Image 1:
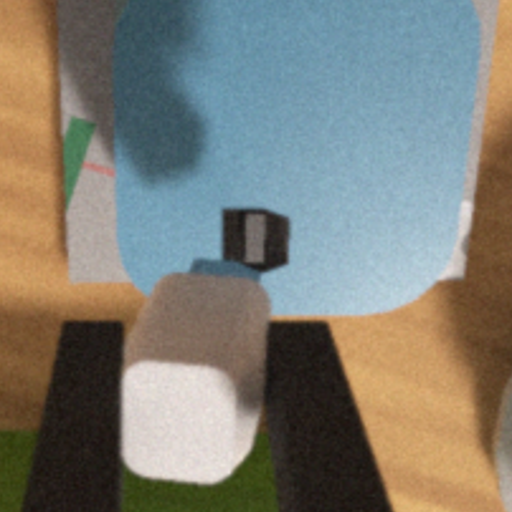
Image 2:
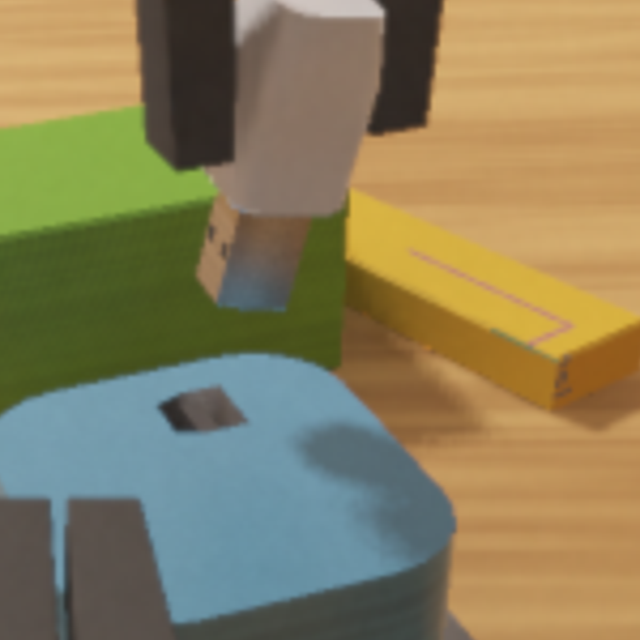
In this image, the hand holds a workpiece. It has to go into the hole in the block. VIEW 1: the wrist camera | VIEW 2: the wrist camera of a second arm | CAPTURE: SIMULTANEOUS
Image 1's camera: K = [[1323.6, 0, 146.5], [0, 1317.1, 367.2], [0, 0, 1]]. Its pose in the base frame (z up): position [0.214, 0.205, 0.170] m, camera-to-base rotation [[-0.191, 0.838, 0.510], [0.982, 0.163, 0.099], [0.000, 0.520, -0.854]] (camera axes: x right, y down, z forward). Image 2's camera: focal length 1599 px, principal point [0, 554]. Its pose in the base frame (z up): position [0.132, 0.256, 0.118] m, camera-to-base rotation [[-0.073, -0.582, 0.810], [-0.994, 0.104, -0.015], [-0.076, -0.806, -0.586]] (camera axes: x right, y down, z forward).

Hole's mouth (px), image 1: [255, 241]

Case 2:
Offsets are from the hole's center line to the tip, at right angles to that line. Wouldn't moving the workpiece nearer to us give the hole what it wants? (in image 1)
No

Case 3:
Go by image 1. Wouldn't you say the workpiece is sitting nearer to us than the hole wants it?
Yes

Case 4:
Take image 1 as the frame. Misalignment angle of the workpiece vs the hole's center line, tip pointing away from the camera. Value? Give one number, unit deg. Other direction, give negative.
8
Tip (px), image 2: [238, 290]

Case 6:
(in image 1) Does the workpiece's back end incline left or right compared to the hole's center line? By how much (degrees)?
10° left

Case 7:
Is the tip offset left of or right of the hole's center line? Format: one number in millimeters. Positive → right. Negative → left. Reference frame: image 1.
-4
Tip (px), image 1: [227, 293]
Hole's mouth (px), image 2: [200, 411]
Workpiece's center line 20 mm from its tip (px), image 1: [197, 370]
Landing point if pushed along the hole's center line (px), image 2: [236, 405]
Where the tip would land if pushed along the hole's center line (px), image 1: [221, 239]
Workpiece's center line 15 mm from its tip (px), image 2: [273, 156]
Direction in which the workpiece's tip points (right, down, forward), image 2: [-0.14, 0.77, 0.62]
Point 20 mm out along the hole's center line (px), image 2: [199, 240]
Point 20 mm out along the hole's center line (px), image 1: [268, 324]

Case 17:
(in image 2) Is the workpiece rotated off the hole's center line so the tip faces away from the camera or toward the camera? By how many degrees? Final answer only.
1° away

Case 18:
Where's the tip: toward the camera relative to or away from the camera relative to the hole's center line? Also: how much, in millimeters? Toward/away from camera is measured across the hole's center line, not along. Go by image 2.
1 mm away

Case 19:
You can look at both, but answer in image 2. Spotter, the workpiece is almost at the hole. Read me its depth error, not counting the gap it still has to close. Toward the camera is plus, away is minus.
-1 mm
